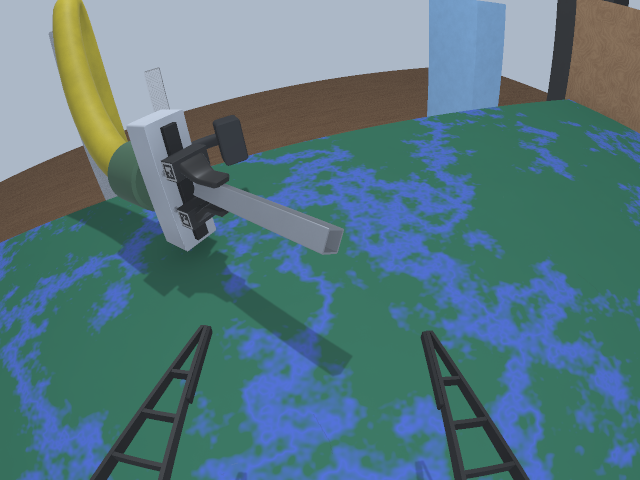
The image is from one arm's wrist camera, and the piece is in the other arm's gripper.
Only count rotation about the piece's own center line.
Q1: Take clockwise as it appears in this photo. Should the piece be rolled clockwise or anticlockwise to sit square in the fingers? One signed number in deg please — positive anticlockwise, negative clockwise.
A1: 32

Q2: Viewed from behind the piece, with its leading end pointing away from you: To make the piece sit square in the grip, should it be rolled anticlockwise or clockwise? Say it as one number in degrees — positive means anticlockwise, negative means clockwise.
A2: -32

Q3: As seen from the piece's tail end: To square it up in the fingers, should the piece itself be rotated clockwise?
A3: yes

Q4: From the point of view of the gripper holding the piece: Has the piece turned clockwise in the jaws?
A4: no
